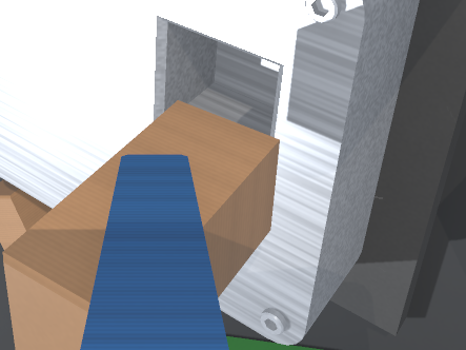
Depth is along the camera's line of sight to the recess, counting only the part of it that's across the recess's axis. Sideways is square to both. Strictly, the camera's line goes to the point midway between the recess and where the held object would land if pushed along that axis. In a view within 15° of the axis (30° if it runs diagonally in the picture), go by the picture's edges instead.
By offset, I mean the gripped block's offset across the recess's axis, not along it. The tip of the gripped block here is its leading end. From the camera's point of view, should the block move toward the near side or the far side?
Toward the far side.
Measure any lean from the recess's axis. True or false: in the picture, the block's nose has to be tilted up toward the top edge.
False
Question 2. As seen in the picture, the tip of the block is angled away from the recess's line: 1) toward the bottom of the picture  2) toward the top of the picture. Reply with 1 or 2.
2
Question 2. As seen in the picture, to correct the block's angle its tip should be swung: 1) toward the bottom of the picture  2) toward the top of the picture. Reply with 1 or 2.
1
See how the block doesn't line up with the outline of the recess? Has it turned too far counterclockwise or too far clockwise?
counterclockwise
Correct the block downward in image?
No
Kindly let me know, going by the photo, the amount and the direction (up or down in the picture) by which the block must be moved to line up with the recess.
Up, 7.8 mm
